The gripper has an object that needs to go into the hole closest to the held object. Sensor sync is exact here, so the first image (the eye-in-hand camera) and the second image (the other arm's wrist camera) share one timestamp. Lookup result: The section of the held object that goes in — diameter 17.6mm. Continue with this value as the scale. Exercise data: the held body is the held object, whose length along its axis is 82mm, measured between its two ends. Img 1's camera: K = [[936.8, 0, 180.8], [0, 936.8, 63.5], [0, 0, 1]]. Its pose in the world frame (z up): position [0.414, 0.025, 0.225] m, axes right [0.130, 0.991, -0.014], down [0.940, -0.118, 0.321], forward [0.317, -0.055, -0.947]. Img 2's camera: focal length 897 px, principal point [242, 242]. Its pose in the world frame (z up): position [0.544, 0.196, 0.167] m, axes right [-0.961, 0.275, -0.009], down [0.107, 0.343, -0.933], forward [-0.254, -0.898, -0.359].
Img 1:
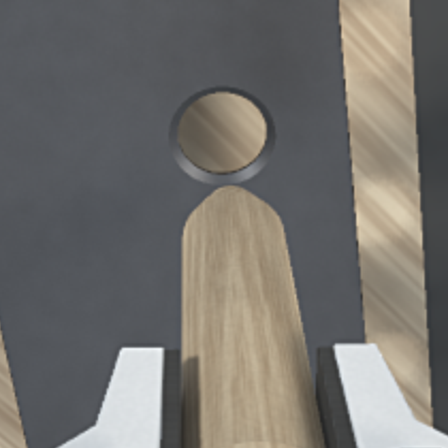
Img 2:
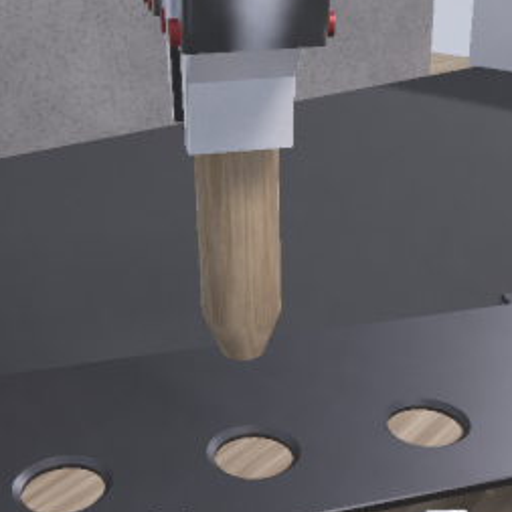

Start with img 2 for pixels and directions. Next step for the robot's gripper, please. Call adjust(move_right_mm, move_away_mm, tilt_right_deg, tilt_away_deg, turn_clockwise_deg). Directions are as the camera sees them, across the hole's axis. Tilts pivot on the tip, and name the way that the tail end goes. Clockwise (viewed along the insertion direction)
adjust(2.3, 1.2, 1, 1, 0)
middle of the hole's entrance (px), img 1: [222, 136]
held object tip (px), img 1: [230, 208]
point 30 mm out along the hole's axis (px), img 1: [226, 202]
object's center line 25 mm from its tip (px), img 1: [237, 286]
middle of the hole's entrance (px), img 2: [253, 450]
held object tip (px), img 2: [242, 350]
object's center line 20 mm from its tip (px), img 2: [240, 269]
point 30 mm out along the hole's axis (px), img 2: [253, 338]
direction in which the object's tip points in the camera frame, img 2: [0.03, 0.93, 0.37]
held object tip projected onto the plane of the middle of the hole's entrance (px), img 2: [243, 453]
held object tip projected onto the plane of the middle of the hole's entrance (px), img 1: [226, 147]

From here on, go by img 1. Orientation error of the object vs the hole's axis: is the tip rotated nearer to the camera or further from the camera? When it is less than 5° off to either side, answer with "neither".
neither

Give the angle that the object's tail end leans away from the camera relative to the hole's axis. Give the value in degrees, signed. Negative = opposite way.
1
